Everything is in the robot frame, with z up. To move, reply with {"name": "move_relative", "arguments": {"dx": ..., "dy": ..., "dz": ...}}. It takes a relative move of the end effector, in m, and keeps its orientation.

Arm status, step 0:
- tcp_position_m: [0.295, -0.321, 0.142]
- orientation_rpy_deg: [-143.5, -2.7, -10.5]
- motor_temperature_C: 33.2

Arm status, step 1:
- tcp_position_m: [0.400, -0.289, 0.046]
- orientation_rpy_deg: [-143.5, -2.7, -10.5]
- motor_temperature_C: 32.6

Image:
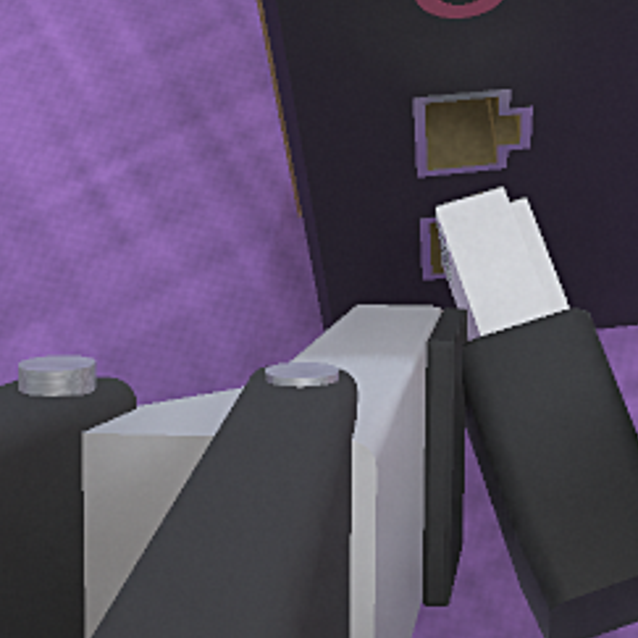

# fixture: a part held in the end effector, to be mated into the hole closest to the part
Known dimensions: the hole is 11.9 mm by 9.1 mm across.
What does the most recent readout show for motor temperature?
32.6 C
